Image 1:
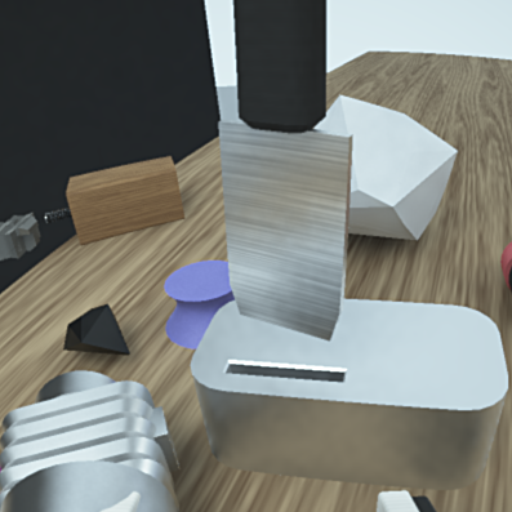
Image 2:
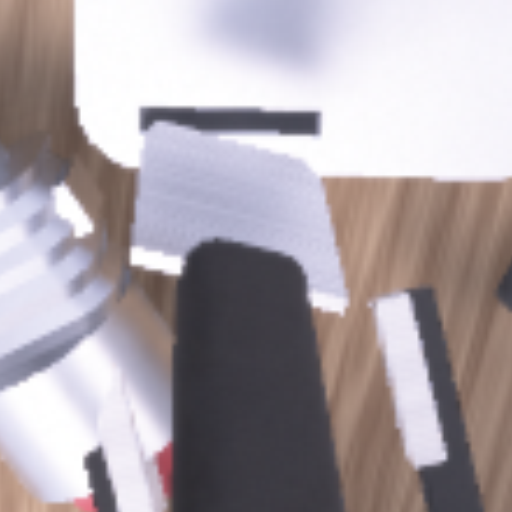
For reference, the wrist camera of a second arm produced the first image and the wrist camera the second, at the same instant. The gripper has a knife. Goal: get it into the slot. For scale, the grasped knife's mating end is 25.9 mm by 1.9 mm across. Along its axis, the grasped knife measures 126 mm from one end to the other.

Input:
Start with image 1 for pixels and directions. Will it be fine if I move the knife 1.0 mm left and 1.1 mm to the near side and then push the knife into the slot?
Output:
No. Tilt the knife's back end 4° left, pivoting on its tip. Turn it 15° counterclockwise, as seen from its back end. Then make that move, and guide it straight in.
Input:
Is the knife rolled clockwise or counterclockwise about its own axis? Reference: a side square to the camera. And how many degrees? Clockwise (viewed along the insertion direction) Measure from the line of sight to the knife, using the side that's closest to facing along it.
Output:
27° clockwise
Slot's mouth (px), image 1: [284, 371]
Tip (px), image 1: [284, 326]
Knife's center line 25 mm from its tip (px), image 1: [283, 222]
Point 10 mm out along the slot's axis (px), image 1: [280, 336]
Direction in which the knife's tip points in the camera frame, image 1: [0.03, 0.78, 0.62]
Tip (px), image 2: [230, 142]
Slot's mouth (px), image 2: [229, 121]
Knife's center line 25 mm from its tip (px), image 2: [235, 213]
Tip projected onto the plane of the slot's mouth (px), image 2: [234, 114]
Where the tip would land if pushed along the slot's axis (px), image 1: [288, 367]
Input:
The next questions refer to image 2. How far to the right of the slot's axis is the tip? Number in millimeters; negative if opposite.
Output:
0.5
